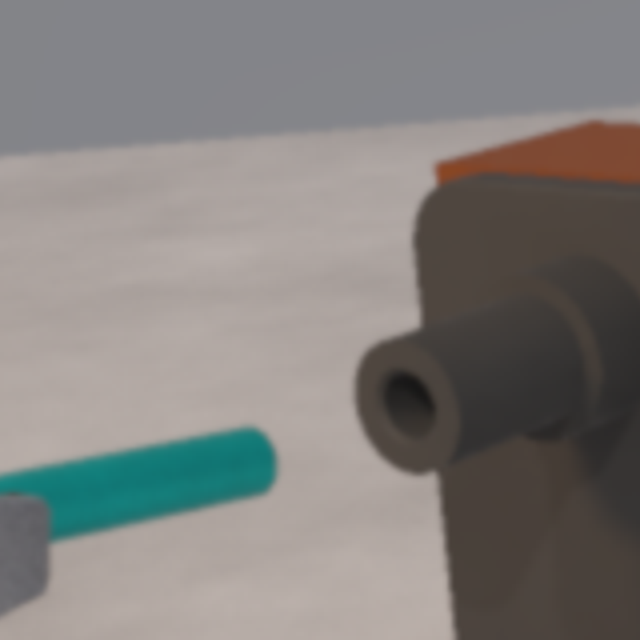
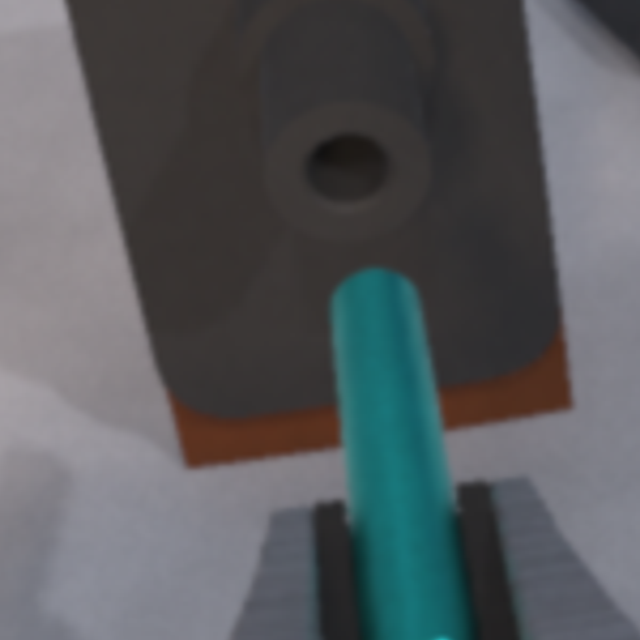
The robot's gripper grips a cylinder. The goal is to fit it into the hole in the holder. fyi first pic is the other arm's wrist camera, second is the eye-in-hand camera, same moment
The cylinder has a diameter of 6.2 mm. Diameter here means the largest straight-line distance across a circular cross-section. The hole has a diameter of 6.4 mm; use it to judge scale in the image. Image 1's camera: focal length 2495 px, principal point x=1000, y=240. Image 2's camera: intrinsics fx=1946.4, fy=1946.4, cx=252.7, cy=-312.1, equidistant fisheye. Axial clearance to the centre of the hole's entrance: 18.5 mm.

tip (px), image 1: x=258, y=460
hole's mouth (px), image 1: x=405, y=407
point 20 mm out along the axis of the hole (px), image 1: x=239, y=471
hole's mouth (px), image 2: x=348, y=172
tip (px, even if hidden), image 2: x=374, y=303
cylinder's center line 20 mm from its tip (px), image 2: x=395, y=457
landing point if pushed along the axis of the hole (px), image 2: x=357, y=164
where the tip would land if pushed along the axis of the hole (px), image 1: x=411, y=401
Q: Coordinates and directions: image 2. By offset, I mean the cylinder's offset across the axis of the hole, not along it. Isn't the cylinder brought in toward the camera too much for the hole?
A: Yes
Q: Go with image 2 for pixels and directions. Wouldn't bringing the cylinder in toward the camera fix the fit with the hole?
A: No
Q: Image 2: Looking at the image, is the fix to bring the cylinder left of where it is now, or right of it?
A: The fix is to bring it left.
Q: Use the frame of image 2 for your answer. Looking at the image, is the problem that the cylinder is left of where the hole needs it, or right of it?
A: It's right of it.
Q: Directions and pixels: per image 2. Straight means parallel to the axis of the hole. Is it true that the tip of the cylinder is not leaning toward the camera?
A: Yes
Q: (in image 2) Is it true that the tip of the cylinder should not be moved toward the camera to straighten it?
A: No
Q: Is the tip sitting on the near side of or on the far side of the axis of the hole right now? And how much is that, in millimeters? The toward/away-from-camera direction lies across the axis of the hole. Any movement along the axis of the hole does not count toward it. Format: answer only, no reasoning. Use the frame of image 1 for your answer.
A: near side, 1.0 mm
